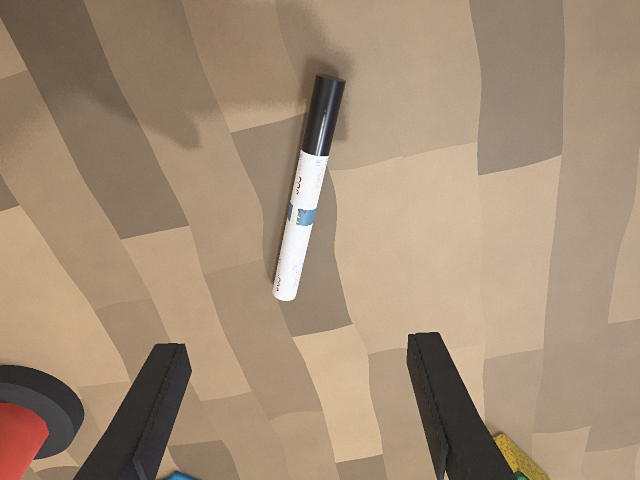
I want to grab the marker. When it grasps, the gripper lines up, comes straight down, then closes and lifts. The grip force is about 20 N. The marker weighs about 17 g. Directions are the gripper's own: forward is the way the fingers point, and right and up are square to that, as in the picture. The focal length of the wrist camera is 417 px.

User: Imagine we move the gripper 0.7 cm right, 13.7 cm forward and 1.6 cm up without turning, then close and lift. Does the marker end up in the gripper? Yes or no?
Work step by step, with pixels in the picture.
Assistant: Open fingertips: [258, 164] and [374, 158]
Their height above the table: 0.5 cm
Way in: clear.
The fingers overlap it by 1.1 cm from their tips.
Width at the pads: 1.9 cm
Once gripped, the pads press on it head-on.
Weight: about 17 g
Center of mass: [304, 199], 2.4 cm horizontally from the middle of where it's gripped
The pads can hold that.
Answer: Yes
